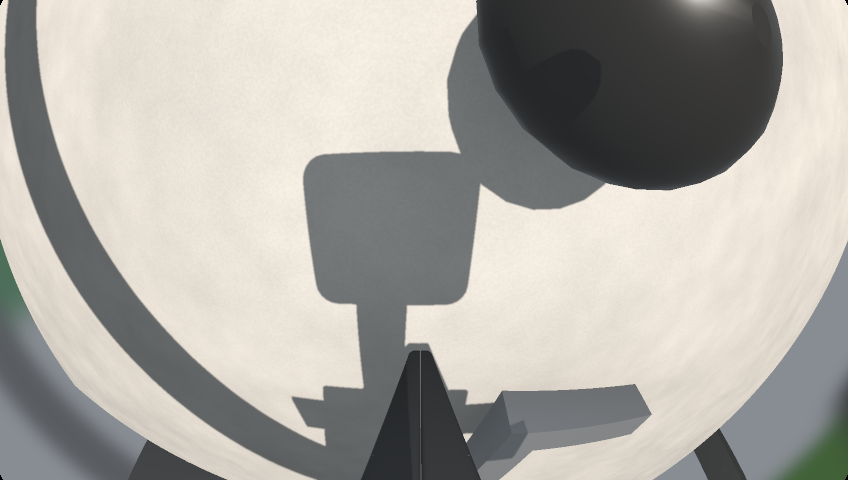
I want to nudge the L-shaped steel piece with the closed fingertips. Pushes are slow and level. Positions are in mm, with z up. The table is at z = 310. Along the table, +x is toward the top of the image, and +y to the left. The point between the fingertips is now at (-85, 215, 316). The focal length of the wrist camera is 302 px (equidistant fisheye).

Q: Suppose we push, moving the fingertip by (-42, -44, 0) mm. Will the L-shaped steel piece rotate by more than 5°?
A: No.

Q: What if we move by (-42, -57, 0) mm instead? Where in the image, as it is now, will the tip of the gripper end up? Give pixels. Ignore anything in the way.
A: (557, 410)
